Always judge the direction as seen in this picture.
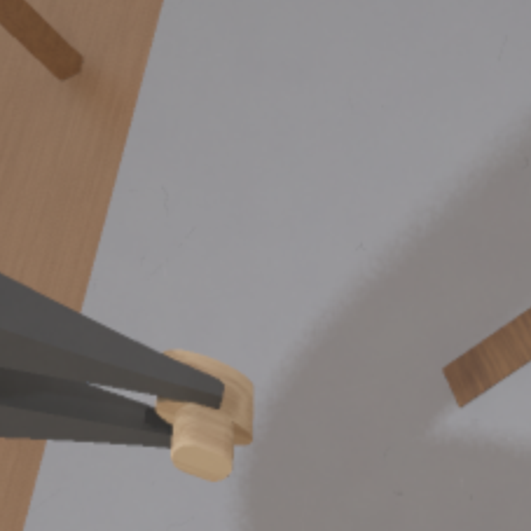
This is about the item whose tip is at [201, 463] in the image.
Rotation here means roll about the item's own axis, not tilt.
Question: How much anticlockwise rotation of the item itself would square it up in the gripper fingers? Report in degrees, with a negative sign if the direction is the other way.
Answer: 9
